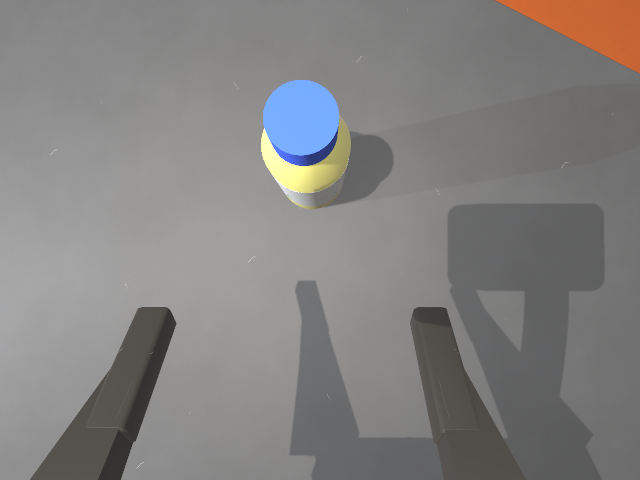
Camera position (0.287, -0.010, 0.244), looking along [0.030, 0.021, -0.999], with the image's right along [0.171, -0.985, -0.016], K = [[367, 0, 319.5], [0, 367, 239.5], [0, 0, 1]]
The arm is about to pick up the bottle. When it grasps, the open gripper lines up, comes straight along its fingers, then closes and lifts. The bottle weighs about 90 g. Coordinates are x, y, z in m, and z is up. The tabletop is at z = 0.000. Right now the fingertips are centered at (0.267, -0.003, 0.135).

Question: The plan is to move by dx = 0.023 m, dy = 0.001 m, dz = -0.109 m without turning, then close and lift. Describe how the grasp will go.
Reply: The fingers miss it, and close on air.

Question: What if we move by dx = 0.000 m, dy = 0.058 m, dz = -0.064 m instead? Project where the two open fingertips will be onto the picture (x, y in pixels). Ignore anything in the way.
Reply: (111, 270) and (258, 270)

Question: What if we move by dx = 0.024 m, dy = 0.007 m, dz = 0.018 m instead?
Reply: (133, 227) and (416, 226)

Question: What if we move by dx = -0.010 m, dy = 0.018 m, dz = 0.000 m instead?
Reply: (108, 338) and (345, 338)

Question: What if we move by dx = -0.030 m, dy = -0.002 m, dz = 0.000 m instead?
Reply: (162, 419) and (402, 420)
